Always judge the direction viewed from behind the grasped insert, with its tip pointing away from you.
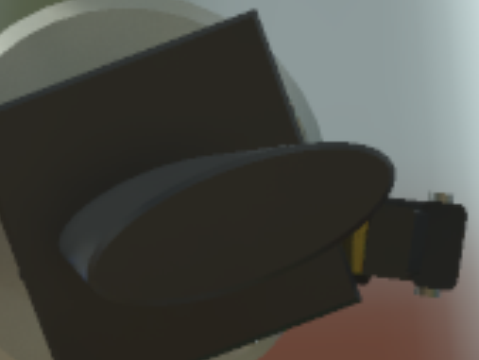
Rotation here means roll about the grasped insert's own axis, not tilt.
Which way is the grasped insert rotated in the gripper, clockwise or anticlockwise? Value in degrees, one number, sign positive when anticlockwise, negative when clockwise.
-28
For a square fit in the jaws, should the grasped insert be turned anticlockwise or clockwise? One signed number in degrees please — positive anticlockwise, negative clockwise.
28
